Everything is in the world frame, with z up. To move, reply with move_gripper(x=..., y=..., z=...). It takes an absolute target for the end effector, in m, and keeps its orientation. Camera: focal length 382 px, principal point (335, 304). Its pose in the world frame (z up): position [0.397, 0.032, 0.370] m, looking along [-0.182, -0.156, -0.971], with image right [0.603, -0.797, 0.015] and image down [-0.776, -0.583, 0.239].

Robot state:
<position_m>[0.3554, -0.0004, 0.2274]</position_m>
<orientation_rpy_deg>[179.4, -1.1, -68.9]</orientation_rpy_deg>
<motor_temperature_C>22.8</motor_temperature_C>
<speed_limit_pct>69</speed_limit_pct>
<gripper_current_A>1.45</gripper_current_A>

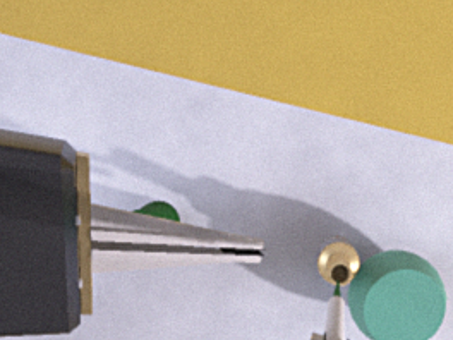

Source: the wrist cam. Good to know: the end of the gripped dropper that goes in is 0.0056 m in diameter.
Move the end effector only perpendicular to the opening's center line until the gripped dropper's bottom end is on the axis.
move_gripper(x=0.3597, y=0.0011, z=0.2274)
